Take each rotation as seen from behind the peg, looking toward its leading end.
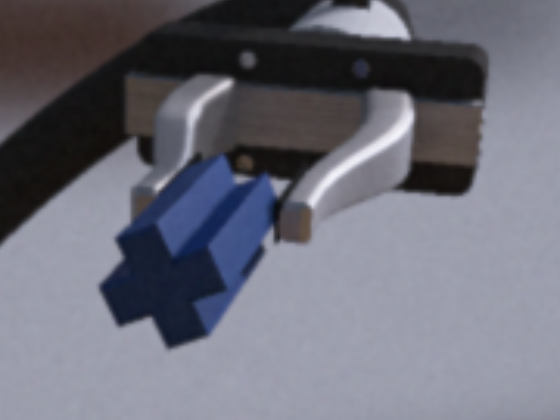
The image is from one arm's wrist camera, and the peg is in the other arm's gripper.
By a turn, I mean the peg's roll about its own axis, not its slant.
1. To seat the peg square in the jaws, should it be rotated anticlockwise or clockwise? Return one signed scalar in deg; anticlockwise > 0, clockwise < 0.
25.7

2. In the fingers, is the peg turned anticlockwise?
No
